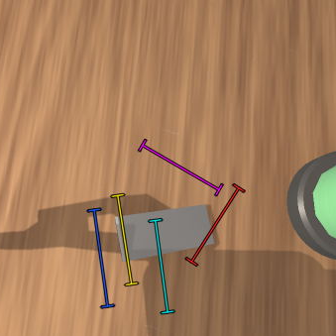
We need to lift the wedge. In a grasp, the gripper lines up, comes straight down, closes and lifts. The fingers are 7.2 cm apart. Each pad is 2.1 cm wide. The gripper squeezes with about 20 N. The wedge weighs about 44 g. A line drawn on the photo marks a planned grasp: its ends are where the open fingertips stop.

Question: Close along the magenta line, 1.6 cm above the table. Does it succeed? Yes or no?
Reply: No
